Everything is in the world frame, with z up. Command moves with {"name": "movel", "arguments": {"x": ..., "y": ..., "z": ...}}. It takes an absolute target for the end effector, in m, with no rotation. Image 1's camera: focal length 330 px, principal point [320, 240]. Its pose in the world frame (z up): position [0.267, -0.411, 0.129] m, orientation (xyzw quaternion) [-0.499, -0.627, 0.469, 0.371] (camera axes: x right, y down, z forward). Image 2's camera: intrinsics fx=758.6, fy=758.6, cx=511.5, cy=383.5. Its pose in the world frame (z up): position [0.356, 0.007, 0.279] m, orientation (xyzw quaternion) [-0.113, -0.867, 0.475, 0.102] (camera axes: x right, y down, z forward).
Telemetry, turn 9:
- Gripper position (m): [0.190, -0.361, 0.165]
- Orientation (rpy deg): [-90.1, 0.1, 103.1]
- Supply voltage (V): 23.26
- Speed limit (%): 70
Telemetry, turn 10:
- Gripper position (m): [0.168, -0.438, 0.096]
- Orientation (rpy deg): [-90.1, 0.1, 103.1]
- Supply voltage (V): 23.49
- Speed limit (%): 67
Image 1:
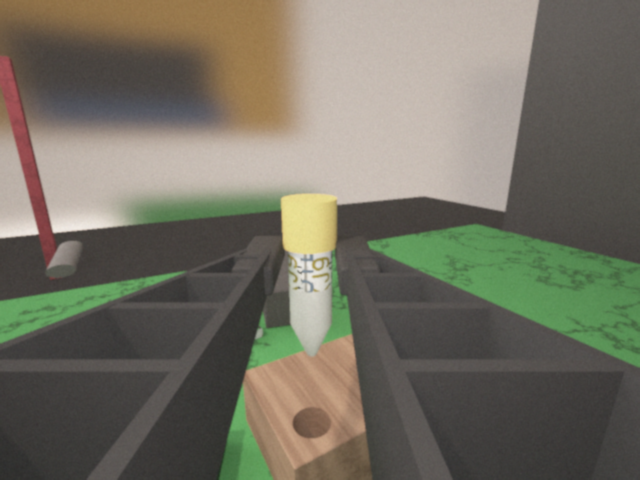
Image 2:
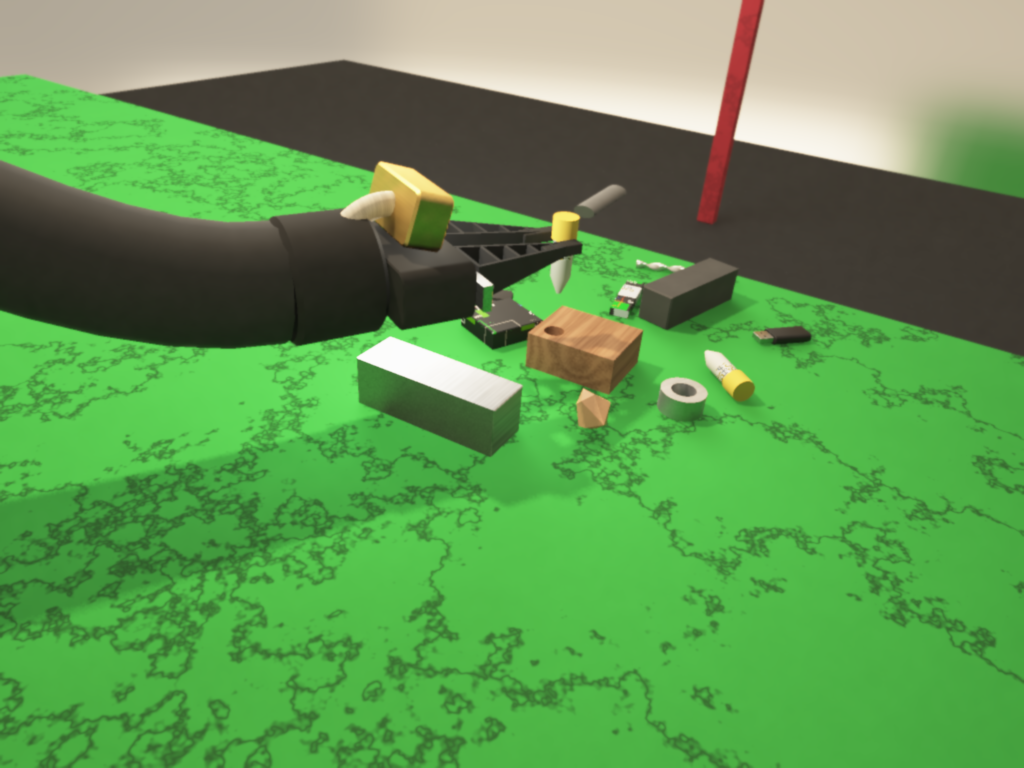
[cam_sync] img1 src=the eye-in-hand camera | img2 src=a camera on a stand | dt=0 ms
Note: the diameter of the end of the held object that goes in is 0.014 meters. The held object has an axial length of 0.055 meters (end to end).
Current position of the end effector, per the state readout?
[0.168, -0.438, 0.096]
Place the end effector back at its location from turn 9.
{"name": "movel", "arguments": {"x": 0.190, "y": -0.361, "z": 0.165}}
